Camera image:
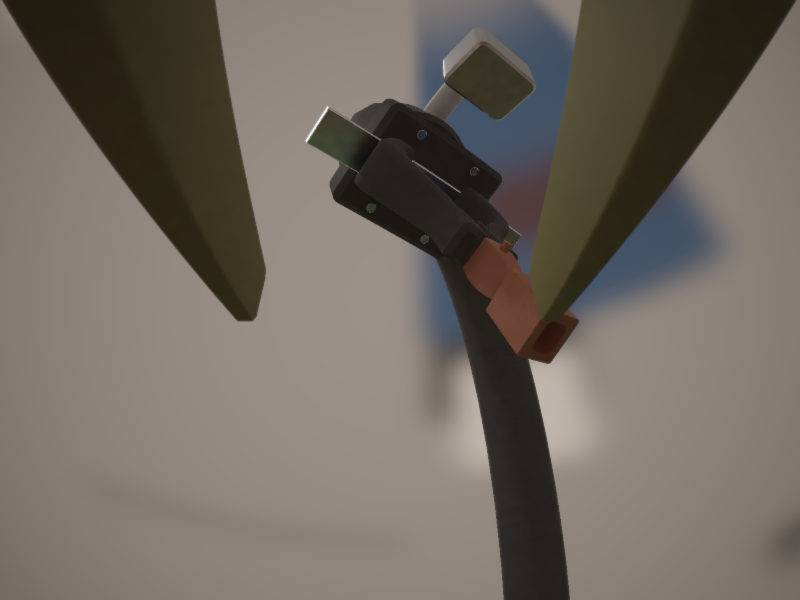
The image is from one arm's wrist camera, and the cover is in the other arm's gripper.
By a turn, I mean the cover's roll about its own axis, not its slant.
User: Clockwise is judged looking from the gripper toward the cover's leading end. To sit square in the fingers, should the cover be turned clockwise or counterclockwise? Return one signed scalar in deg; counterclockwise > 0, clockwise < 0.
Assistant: 9

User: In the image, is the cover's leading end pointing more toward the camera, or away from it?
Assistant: toward

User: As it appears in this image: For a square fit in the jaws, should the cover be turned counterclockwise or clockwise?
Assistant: clockwise

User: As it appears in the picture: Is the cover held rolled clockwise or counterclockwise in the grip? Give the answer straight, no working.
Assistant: counterclockwise
